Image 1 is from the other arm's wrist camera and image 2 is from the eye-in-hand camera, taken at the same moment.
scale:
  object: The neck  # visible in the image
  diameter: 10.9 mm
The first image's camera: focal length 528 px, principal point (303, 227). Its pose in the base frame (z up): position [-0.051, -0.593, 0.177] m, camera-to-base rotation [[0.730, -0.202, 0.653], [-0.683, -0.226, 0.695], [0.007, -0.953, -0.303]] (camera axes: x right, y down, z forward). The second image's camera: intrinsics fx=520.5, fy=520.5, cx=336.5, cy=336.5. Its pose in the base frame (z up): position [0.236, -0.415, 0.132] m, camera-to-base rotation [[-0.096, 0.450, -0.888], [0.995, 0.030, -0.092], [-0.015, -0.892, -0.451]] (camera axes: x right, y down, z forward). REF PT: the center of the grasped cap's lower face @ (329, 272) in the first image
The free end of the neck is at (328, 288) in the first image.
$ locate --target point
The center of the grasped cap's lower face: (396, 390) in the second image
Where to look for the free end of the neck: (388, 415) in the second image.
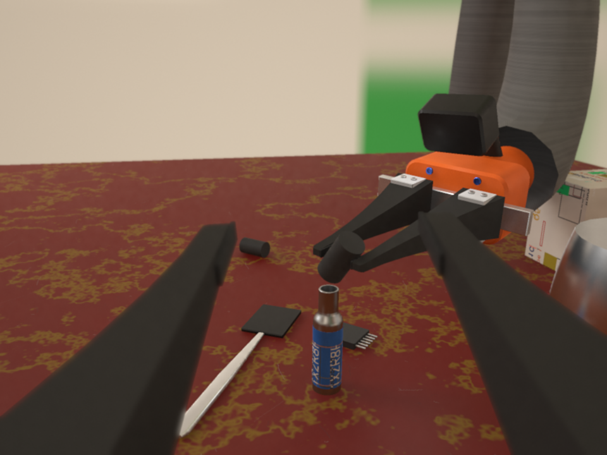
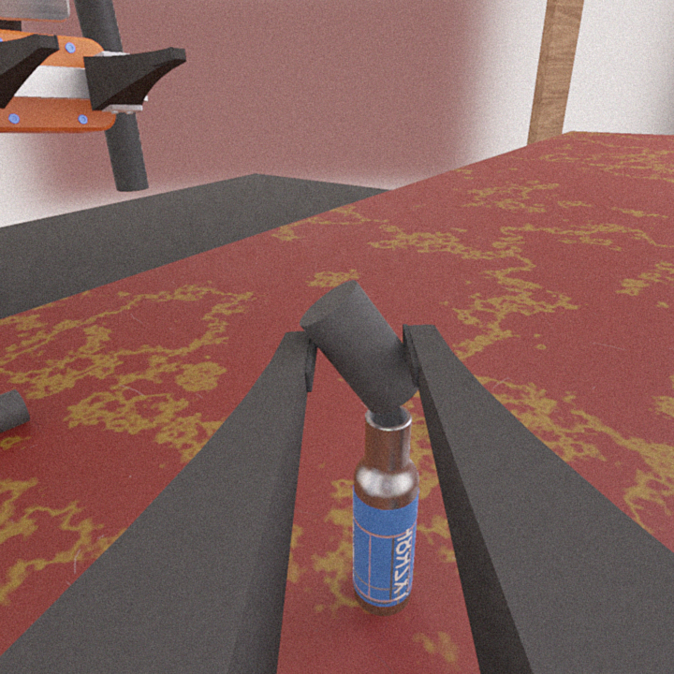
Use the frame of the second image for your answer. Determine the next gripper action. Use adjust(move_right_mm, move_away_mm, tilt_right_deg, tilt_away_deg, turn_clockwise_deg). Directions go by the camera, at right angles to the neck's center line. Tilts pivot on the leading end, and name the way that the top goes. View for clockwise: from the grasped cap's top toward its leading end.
adjust(-1.6, 2.0, 36, 1, 0)

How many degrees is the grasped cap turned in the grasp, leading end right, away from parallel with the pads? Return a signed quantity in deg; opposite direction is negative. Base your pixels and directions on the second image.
32.5
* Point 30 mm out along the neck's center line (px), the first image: (330, 235)
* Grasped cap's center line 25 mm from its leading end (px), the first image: (351, 243)
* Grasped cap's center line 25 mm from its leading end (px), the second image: (329, 305)
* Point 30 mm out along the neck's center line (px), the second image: (392, 296)
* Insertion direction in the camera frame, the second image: [0.01, 0.89, 0.45]
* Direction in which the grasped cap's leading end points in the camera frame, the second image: [0.59, 0.74, 0.31]
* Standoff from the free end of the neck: 8.3 mm
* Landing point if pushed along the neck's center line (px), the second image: (394, 421)
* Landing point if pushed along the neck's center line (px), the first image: (329, 286)
